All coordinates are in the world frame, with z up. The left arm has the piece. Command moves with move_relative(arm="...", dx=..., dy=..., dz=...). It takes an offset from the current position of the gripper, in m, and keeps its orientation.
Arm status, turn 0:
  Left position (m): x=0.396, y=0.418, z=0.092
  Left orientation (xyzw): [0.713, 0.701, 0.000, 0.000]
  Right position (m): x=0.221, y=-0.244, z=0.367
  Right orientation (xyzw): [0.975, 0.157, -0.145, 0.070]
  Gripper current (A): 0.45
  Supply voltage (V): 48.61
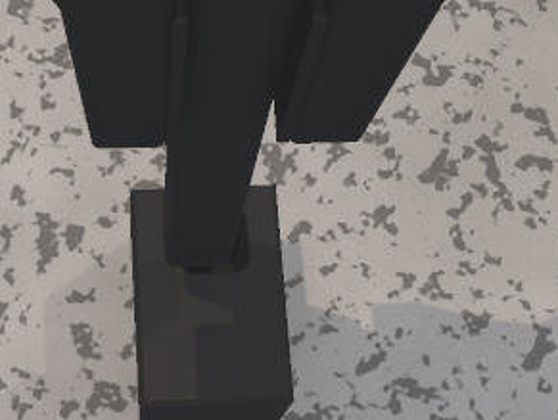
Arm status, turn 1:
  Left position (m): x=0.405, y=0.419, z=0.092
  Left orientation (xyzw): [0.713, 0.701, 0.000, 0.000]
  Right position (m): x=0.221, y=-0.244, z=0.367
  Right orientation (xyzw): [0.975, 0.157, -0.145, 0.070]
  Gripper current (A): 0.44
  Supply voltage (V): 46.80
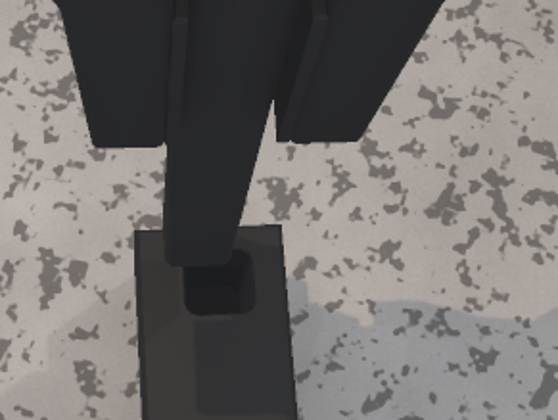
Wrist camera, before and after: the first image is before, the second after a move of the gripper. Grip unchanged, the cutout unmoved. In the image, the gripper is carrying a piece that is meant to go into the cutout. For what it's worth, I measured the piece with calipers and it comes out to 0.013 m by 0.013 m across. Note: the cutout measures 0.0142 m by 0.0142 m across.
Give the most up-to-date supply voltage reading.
46.80 V
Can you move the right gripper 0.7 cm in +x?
move_relative(arm="right", dx=0.007, dy=0.000, dz=0.000)
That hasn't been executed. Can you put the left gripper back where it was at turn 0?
move_relative(arm="left", dx=-0.009, dy=-0.001, dz=0.000)
